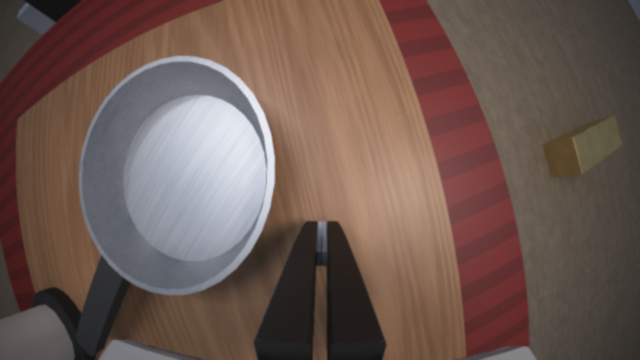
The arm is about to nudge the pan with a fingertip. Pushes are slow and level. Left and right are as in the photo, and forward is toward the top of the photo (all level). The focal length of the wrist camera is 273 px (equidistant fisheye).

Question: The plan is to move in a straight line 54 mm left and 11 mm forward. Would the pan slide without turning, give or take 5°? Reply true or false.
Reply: true

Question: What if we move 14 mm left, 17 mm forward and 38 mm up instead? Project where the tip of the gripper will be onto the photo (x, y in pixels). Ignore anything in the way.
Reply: (291, 200)

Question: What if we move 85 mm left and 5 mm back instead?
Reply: (189, 231)

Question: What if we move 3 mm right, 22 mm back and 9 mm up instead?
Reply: (327, 268)
